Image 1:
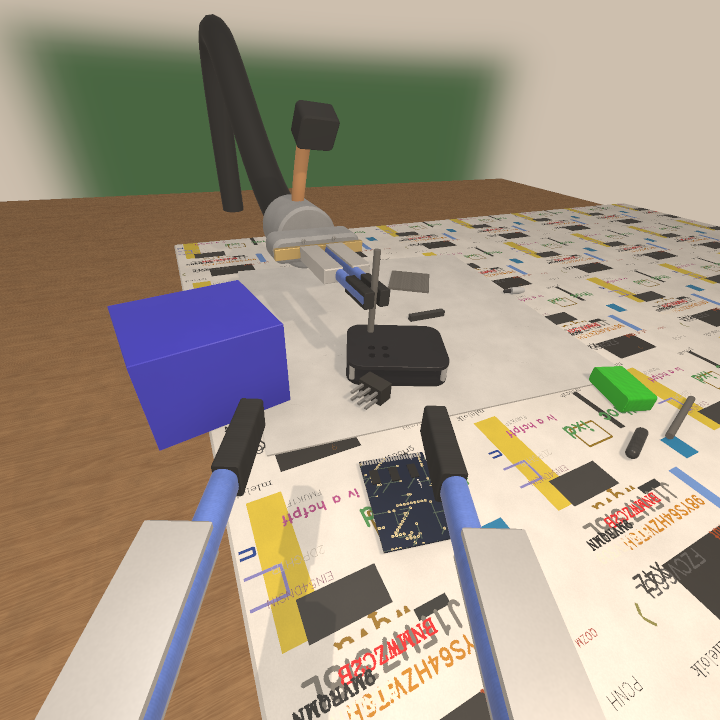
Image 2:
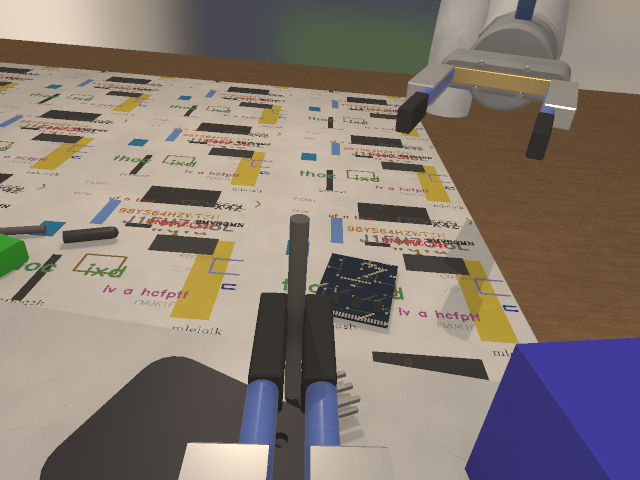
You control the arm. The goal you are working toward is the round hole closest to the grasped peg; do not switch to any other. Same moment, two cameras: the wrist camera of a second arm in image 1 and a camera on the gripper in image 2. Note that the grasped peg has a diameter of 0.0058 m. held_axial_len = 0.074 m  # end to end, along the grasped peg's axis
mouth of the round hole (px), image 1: (372, 355)
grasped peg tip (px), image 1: (370, 330)
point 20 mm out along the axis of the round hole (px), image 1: (373, 337)
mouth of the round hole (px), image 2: (279, 439)
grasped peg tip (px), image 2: (292, 393)
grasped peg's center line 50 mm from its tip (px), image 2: (296, 284)
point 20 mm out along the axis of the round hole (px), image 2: (281, 407)
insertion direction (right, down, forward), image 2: [-0.08, 0.85, 0.52]
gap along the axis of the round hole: 27.5 mm
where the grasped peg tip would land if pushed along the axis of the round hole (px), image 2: (288, 439)
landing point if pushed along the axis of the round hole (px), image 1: (368, 356)
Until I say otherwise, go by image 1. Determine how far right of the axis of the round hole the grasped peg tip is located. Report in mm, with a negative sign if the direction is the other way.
-2.9
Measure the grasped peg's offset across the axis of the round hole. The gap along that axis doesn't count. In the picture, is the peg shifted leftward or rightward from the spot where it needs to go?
It's shifted leftward.
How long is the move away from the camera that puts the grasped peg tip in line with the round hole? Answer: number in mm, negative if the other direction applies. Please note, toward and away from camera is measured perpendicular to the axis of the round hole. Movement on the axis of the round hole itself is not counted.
2.2
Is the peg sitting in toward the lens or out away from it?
in
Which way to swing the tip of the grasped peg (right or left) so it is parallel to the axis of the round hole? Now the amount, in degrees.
right, 1°
